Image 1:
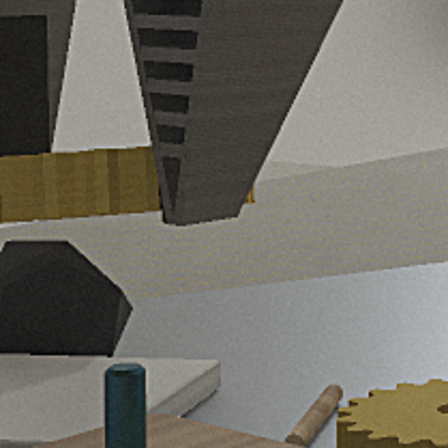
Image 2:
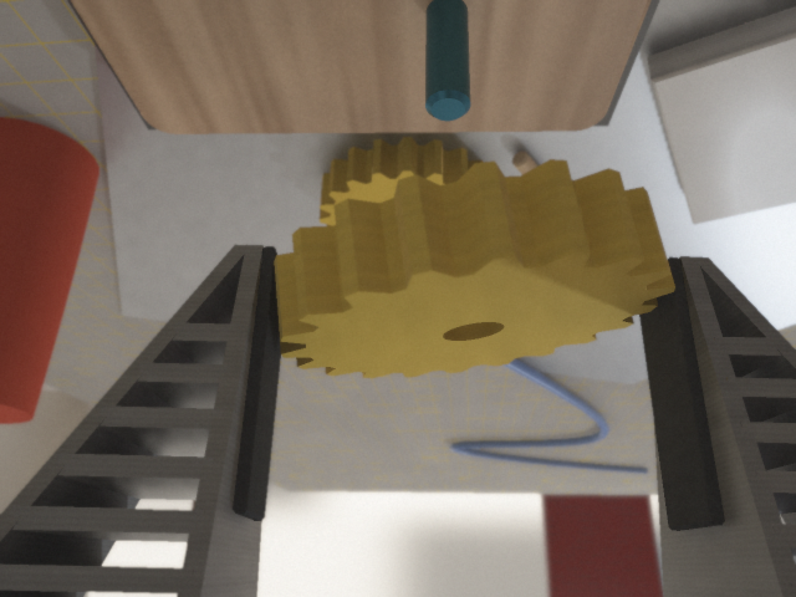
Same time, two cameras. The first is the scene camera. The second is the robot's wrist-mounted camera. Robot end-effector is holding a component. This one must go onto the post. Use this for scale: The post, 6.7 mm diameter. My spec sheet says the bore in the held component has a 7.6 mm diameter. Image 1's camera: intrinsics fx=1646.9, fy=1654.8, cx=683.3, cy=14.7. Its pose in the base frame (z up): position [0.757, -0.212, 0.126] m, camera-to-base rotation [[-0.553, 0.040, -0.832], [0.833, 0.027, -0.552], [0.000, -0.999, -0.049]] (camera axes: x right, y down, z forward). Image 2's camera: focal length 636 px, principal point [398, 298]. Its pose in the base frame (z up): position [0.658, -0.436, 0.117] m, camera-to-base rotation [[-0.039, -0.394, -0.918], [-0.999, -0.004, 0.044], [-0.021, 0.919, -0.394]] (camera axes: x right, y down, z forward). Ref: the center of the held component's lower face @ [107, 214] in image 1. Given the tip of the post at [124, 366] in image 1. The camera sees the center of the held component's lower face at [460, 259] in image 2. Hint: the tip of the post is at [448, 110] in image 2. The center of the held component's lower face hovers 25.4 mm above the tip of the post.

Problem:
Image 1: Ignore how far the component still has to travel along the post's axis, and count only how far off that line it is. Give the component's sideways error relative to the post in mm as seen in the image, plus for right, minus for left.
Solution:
-2.3 mm
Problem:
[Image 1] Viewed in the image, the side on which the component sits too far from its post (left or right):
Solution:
Left
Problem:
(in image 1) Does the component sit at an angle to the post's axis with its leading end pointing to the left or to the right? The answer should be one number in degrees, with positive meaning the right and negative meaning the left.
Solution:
1.6
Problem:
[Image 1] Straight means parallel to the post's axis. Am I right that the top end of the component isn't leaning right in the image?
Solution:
Yes
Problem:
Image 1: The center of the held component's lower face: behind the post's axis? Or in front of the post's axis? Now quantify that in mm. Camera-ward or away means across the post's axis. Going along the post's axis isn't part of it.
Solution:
In front, 0.2 mm
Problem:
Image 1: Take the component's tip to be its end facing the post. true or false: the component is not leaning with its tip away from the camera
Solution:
true
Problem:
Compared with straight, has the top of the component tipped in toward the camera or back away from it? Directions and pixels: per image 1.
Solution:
It has tipped 9.6 degrees back away from the camera.
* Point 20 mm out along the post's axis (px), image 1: [122, 246]
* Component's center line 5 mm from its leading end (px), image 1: [105, 183]
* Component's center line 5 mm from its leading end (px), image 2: [467, 295]
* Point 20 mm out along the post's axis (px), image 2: [449, 229]
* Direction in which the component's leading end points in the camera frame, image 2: [-0.13, -0.94, 0.32]
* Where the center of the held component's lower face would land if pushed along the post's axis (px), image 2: [457, 100]
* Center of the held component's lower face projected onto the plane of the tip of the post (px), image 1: [109, 367]
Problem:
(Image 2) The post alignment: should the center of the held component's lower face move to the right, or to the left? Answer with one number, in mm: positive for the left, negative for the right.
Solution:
1.4
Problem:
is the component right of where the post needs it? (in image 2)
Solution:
yes
